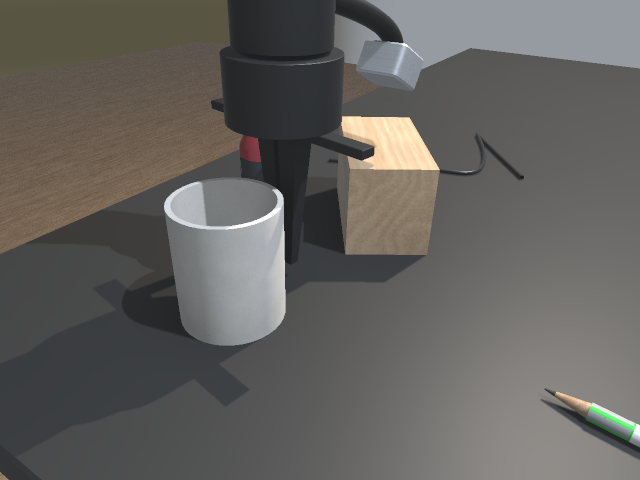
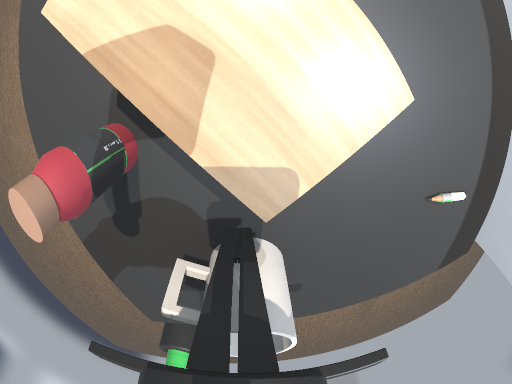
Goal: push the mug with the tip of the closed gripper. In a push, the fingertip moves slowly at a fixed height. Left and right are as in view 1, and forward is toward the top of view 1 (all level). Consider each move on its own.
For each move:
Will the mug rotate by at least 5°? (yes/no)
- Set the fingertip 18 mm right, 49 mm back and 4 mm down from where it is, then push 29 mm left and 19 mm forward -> yes
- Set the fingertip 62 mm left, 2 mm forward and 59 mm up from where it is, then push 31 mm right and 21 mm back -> yes
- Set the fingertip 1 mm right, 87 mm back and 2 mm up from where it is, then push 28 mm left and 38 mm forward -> no
